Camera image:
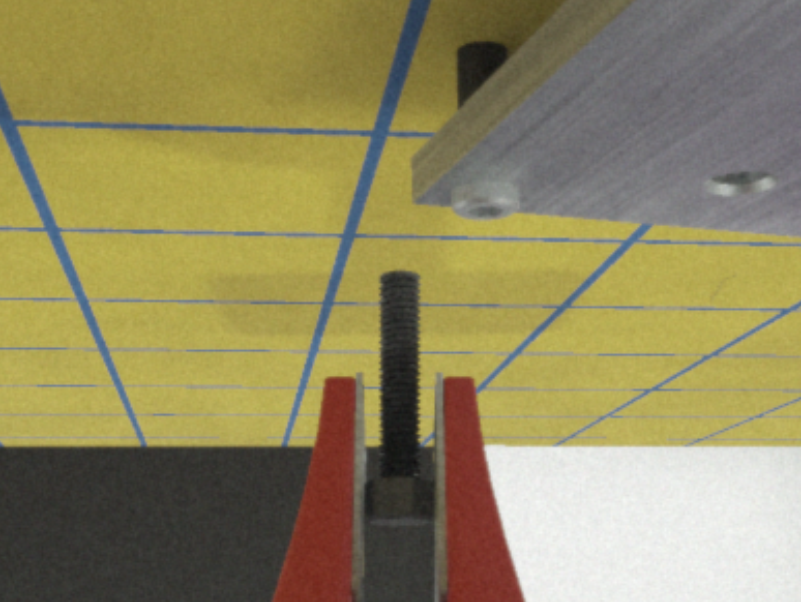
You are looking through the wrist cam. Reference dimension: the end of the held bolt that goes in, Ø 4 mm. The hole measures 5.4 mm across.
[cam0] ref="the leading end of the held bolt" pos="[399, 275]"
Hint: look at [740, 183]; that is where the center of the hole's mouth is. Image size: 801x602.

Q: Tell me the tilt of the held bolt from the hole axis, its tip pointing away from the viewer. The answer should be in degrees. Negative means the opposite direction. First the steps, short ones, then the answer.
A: Tip at [399, 275]
20 mm back along its center line: [400, 485]
If it were straight, that would be at [403, 486]
The difference has a component of 1.4 px toward the viewer
At about 1.75 px/mm, that's 1.4 / 1.75 = 0.8 mm
Its rear end leans asin(0.8 / 20) = 2° that way, so its tip points away from the viewer
So: +2
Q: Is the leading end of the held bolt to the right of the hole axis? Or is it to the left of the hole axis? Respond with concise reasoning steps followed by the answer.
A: Tip at [399, 275], hole at [740, 183]
Gap along the axis ≈ 8.2 mm
Pushed straight in, it lands at [398, 191]
Its miss has a component of 342.3 px to the left
Scale that way ≈ 10.65 px/mm
Offset = 342.3 / 10.65 = 32.1 mm
So: Left
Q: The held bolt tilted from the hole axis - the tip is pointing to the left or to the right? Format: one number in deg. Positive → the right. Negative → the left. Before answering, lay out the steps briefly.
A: Tip at [399, 275]
20 mm back along its center line: [400, 485]
If it were straight, that would be at [403, 486]
The difference has a component of 2.0 px to the left
At about 10.71 px/mm, that's 2.0 / 10.71 = 0.2 mm
Its rear end leans asin(0.2 / 20) = 1° that way, so its tip points to the right
So: +1
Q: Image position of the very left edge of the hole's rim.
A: [711, 185]
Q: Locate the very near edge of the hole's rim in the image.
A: [744, 174]
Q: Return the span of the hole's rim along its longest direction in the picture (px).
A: 59 px
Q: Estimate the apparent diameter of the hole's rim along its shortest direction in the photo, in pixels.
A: 17 px
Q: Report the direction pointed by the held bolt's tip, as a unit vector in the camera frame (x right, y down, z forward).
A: [0.00, -0.99, 0.14]
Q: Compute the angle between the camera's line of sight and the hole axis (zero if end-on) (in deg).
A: 73 degrees
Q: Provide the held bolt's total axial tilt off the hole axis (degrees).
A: 2 degrees
